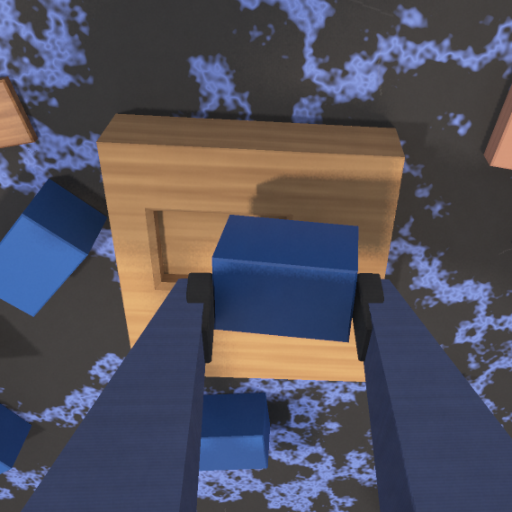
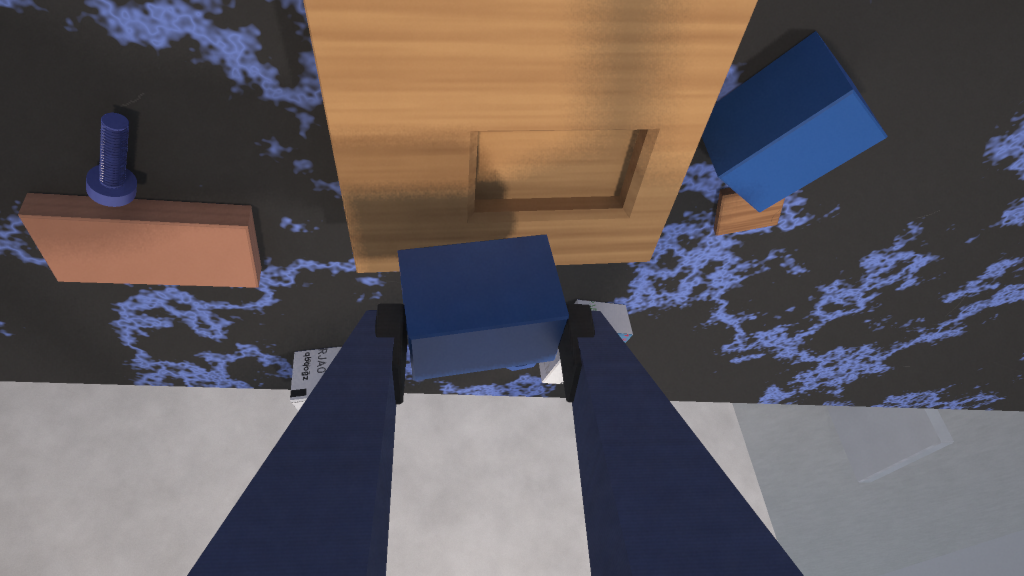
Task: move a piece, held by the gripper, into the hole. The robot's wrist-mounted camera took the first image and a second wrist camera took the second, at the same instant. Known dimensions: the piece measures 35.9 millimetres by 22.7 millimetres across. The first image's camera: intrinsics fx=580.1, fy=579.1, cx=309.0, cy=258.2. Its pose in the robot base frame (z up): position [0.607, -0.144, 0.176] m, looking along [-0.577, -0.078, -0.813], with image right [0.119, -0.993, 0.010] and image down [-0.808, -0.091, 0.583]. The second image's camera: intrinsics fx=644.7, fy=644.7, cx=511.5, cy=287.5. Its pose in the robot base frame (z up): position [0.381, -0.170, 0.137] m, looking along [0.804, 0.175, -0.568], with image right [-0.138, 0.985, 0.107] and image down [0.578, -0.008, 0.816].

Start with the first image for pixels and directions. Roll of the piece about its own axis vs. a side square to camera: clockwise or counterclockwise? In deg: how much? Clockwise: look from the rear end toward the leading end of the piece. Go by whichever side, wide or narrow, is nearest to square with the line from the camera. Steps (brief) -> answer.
Across its leading end, its midline runs from (232, 248) to (352, 259)
Square to the camera, that would run from (232, 242) to (351, 265)
So it's rolled about 7° counterclockwise
So: Counterclockwise, 7°
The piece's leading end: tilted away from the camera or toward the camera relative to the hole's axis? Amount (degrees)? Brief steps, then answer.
Leading end at (292, 254)
20 mm back along its center line: (284, 294)
If it were straight, that would be at (291, 298)
The difference has a component of 3.1 px toward the camera
At about 2.99 px/mm, that's 3.1 / 2.99 = 1.0 mm
Its rear end leans asin(1.0 / 20) = 3° that way, so its leading end points away from the camera
So: Away, 3°
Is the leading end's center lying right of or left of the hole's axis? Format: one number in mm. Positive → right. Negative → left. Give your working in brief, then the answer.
Leading end at (292, 254), hole at (220, 254)
Gap along the axis ≈ 17.1 mm
Pushed straight in, it lands at (293, 222)
Its miss has a component of 68.0 px right
Scale that way ≈ 3.16 px/mm
Offset = 68.0 / 3.16 = 21.5 mm
So: 21.5
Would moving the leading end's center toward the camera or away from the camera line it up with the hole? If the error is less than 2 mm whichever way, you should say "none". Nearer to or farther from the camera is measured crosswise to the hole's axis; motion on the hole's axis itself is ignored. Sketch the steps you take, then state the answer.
The first image: leading end at (292, 254), hole at (220, 254)
The second image: leading end at (471, 267), hole at (557, 178)
Let g be the gap along the axis, d the offset away from the first image's camera, and s the offset to the right in the first image
s ≈ 21.5 mm
In the first image it looks -3.9 mm out along the axis: 0.59 g + 0.81 d - 0.08 s = -3.9
In the second image it looks 16.9 mm out along the axis: 0.73 g - 0.64 d - 0.25 s = 16.9
Solving: g = 17.2 mm, d = -15.2 mm
So: Away
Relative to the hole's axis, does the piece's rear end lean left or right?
Left
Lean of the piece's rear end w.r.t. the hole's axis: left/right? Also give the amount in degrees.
Left, 6°
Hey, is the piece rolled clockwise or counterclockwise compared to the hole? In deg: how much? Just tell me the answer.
0°
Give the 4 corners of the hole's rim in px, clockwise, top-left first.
(151, 213), (286, 219), (283, 290), (160, 285)
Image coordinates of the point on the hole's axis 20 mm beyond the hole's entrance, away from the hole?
(213, 292)
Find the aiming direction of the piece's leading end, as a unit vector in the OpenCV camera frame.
[0.08, -0.53, 0.85]
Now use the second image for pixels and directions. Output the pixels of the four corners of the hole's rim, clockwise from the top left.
(478, 137), (649, 135), (624, 213), (474, 218)
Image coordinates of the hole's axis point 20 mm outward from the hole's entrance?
(570, 239)
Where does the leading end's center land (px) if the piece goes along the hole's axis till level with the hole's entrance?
(467, 216)
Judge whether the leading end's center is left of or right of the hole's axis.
Left
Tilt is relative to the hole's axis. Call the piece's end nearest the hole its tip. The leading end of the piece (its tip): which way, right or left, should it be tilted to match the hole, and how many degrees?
Right, 5°
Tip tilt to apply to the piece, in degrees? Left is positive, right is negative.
-5°
